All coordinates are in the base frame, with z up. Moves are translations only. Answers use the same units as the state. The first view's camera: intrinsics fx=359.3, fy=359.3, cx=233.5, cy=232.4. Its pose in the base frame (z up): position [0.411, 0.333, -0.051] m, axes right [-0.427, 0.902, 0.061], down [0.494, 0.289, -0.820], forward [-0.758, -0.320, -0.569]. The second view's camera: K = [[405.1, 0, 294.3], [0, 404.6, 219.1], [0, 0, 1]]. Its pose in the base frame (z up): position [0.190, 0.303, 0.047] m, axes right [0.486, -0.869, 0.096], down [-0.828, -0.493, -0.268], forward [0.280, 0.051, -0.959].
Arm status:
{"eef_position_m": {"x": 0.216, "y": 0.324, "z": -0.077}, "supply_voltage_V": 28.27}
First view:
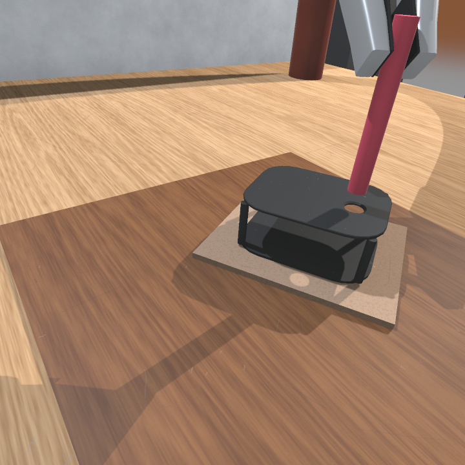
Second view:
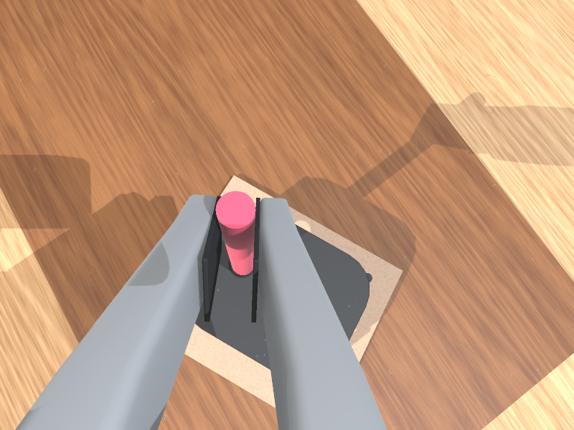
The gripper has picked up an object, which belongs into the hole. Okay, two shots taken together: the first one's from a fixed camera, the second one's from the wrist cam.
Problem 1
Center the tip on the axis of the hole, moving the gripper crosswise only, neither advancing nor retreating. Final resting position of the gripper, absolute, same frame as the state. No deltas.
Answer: {"x": 0.217, "y": 0.325, "z": -0.077}

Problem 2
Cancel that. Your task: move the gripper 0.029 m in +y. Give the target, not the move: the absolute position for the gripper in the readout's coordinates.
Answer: {"x": 0.216, "y": 0.353, "z": -0.077}
